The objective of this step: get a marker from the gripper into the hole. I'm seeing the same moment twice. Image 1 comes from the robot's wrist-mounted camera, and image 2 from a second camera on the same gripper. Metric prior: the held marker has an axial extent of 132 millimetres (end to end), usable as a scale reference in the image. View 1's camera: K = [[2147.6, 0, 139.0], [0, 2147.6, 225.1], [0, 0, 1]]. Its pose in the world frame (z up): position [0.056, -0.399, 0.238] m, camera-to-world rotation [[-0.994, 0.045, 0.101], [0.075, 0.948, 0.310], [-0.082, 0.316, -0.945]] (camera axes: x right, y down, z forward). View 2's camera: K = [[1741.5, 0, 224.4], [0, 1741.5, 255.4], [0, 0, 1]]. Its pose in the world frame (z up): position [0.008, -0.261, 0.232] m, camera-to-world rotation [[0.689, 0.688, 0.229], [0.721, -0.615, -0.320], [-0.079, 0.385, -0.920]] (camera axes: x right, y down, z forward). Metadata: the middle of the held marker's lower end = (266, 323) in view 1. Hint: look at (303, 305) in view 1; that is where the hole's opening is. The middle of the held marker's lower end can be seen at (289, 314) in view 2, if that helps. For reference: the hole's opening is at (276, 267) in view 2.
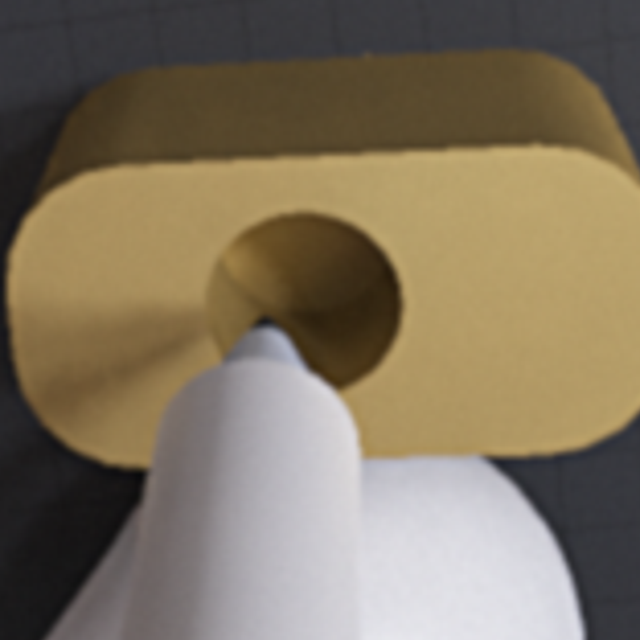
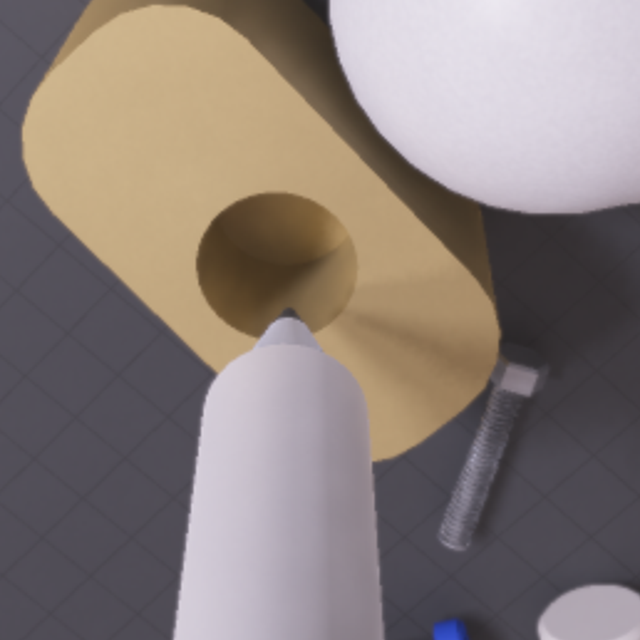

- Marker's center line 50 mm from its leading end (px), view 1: (244, 590)
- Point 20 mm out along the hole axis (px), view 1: (301, 384)
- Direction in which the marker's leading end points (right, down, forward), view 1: [0.09, -0.35, 0.93]
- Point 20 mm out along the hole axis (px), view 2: (267, 339)
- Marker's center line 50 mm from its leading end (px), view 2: (282, 533)
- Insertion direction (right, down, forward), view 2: [0.08, -0.38, 0.92]
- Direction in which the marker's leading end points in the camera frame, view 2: [0.05, -0.37, 0.93]
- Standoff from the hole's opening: 6.7 mm
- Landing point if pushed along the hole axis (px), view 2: (291, 291)
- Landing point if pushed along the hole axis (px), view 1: (267, 299)

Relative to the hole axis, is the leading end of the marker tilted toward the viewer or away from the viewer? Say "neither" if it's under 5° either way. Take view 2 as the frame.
neither

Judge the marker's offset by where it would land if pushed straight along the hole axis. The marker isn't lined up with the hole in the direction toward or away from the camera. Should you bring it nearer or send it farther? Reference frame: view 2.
Nearer

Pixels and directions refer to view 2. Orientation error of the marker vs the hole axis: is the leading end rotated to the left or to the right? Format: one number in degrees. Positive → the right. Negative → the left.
-2
